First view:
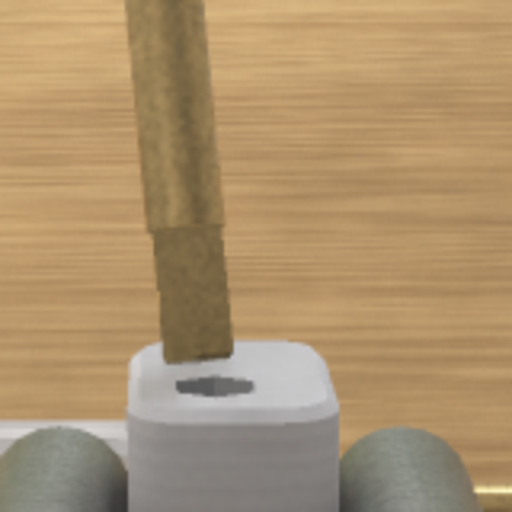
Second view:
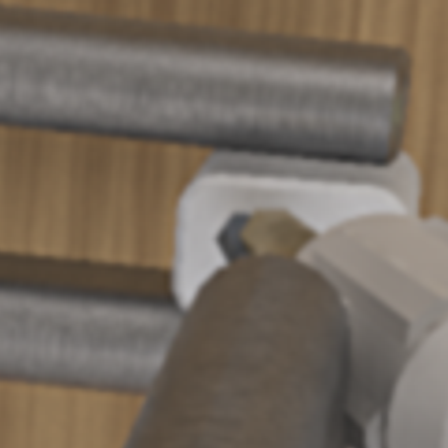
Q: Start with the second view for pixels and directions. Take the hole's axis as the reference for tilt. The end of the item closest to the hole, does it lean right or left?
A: It leans left.

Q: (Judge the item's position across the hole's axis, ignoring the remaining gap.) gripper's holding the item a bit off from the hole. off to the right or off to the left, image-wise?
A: to the right

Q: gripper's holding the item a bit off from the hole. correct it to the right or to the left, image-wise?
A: to the left

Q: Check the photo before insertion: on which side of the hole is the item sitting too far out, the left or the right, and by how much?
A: The right, 2 mm

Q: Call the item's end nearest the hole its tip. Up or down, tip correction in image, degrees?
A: Up 4°

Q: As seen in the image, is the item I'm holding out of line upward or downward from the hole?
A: upward
